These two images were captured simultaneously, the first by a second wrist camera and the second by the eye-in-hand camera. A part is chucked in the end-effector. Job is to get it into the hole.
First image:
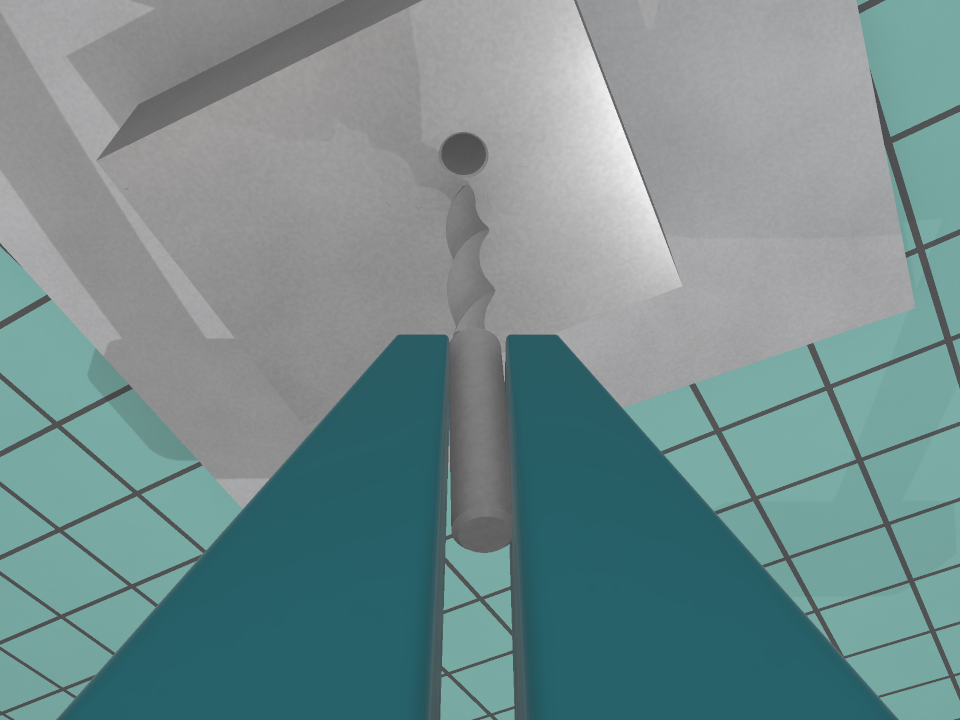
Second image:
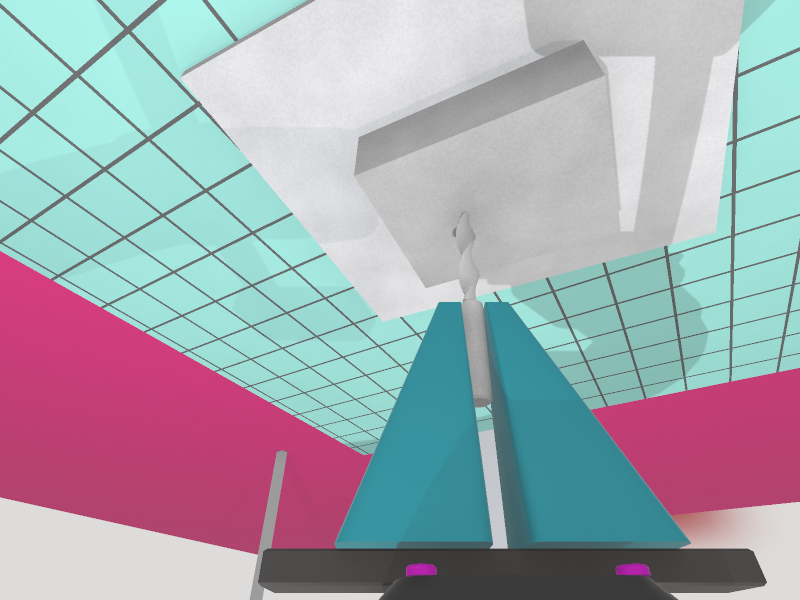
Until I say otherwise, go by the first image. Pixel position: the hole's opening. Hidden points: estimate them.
[463, 155]

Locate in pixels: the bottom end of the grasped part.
[466, 203]

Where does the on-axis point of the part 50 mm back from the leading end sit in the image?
[477, 409]

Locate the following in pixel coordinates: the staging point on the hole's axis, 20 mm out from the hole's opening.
[463, 218]

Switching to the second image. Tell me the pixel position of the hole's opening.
[462, 232]

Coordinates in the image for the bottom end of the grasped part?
[464, 218]

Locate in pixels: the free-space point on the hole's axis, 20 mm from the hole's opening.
[467, 274]

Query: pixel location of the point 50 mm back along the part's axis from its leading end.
[474, 339]

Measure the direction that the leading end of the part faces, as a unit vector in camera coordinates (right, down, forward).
[0.04, -0.78, 0.62]

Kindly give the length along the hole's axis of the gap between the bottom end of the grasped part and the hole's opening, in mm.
1.1 mm

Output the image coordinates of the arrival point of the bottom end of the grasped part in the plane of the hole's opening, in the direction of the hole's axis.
[464, 216]

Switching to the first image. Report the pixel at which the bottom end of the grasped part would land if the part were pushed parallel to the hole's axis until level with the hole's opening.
[466, 200]

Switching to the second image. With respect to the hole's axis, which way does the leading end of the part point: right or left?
right

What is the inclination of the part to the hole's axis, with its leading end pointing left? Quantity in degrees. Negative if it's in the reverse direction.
-2

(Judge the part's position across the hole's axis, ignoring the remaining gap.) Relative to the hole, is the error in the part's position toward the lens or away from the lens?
Toward the lens

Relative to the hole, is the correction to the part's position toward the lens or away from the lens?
Away from the lens

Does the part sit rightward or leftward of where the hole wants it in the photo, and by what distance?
Rightward, 1.2 mm

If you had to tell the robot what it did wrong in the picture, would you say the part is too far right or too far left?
I'd say it's too far right.
